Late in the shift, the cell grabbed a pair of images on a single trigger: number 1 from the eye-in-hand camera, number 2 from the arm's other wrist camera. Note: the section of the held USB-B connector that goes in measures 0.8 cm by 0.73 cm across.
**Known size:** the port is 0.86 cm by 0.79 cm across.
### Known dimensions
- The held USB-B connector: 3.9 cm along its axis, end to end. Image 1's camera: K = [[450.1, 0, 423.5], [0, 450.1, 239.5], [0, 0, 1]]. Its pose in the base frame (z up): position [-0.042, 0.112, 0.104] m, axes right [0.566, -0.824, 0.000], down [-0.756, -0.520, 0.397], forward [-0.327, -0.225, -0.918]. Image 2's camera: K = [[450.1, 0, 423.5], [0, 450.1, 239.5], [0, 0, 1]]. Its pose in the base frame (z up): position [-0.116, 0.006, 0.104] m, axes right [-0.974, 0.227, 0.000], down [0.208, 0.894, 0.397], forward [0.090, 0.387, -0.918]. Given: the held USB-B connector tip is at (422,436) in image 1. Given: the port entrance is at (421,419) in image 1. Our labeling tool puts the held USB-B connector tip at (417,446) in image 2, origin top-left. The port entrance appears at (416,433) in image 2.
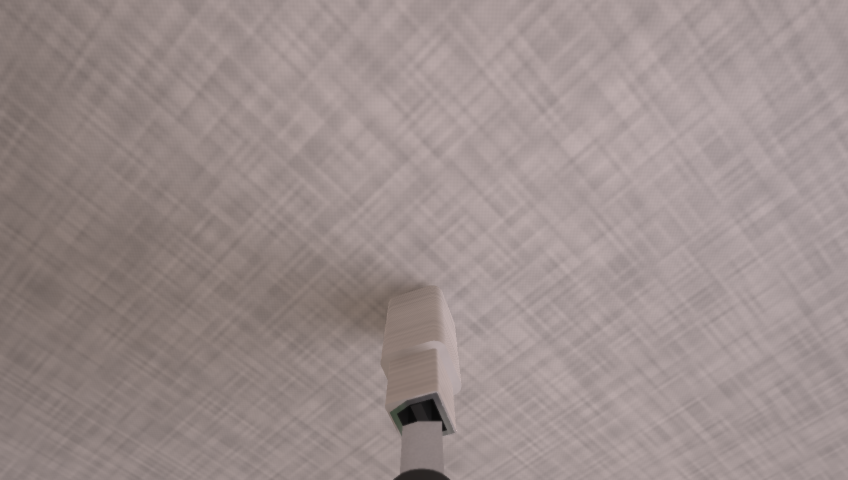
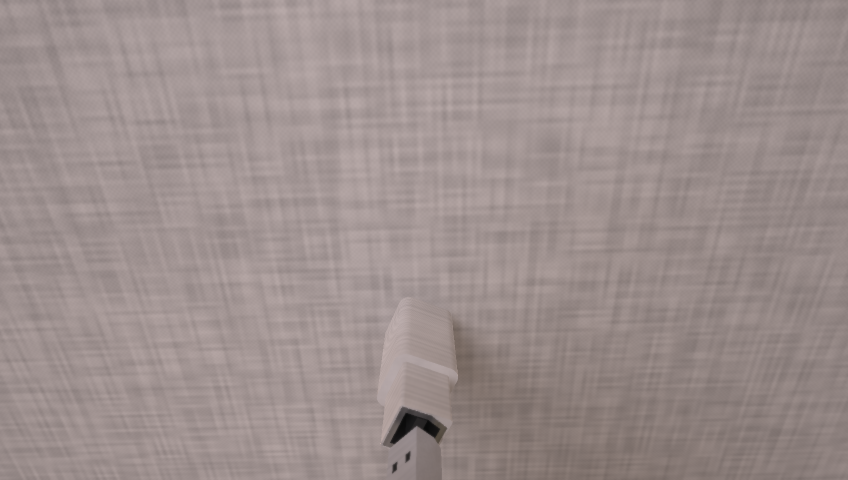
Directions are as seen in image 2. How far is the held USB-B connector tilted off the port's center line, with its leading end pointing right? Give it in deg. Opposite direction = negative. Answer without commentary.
0
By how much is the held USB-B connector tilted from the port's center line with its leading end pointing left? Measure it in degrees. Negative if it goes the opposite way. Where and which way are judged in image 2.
0
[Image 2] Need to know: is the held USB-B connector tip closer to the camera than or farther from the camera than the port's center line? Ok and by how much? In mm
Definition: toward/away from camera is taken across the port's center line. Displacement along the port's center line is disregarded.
Closer, 0.6 mm
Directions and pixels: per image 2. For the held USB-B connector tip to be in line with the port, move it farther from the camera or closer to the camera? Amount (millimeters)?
Farther, 0.6 mm
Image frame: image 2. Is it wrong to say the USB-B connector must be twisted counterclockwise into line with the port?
No
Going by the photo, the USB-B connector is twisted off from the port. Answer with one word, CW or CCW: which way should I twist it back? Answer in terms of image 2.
CCW
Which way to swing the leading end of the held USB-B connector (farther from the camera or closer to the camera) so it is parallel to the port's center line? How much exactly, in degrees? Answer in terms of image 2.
0 deg
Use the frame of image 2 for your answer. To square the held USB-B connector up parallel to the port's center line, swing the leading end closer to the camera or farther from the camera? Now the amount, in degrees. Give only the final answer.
0 deg
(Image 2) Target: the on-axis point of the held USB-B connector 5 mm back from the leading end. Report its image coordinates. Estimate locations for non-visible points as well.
(416,468)
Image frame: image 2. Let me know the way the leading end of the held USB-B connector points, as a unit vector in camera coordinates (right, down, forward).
[0.00, -0.40, 0.92]
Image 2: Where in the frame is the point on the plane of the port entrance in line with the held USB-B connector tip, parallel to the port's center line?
(417,431)
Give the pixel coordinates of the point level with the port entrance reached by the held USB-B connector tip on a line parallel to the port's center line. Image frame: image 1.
(422,421)
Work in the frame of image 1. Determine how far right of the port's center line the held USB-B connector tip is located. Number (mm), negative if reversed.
0.2
